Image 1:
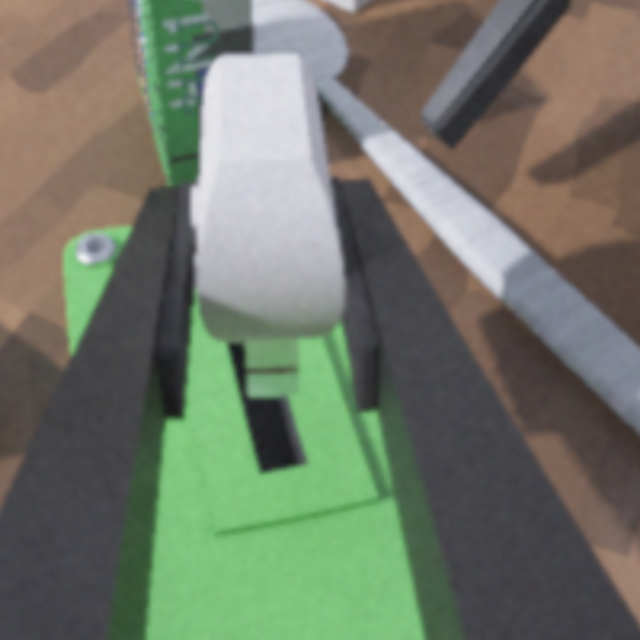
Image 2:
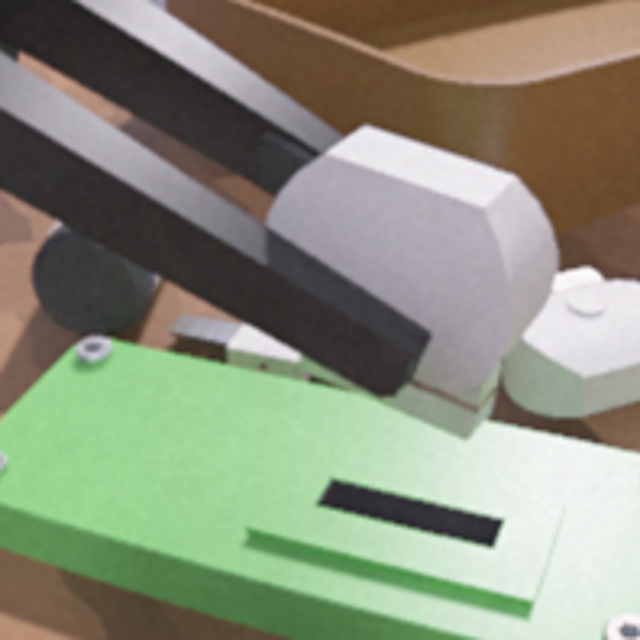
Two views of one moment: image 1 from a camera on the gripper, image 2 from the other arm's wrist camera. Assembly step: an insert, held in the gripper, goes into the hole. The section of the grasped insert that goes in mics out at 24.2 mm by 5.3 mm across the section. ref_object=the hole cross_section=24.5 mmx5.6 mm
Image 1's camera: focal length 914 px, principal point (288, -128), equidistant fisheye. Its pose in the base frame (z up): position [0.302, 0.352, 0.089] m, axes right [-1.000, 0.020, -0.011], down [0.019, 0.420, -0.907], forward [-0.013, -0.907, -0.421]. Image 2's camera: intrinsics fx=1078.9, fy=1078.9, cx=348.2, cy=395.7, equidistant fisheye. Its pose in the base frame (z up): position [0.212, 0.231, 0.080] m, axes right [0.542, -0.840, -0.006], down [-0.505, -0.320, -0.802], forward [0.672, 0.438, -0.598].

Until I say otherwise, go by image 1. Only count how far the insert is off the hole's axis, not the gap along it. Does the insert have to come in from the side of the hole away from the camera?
No
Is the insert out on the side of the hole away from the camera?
No
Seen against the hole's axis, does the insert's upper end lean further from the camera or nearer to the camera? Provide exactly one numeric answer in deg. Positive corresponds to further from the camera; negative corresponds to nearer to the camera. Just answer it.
6
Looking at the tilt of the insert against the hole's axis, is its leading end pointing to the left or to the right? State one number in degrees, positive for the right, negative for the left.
0
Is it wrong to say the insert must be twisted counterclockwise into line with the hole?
No
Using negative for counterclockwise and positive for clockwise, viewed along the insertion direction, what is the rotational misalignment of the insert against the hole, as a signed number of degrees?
+10°
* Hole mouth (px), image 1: (262, 392)
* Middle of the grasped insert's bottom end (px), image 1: (269, 321)
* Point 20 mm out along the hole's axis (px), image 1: (257, 305)
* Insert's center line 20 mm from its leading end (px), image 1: (265, 194)
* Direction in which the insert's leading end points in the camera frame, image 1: [0.01, 0.94, 0.33]
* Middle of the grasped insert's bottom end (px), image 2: (392, 394)
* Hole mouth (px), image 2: (410, 512)
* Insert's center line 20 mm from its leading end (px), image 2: (409, 257)
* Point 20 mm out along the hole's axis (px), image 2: (414, 393)
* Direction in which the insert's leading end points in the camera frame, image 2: [-0.07, 0.77, 0.64]
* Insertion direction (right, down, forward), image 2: [0.01, 0.80, 0.60]
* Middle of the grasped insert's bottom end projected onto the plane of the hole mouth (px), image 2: (389, 512)
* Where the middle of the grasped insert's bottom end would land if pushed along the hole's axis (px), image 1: (273, 406)
